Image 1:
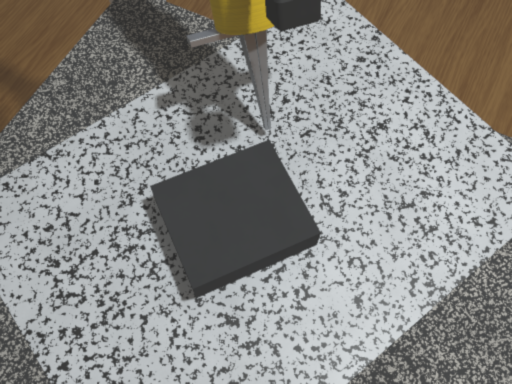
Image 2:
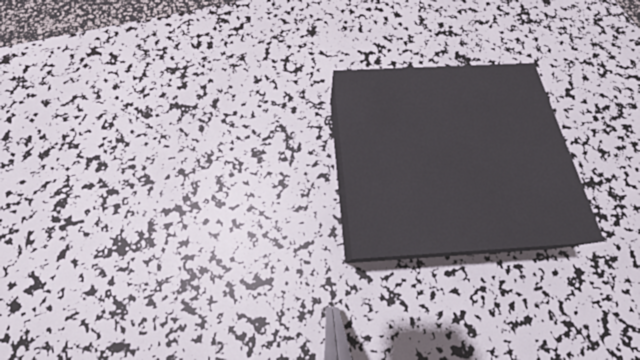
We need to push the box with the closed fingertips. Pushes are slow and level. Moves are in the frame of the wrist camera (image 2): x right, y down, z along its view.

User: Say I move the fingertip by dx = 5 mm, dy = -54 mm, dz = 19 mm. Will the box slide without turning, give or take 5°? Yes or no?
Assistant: Yes
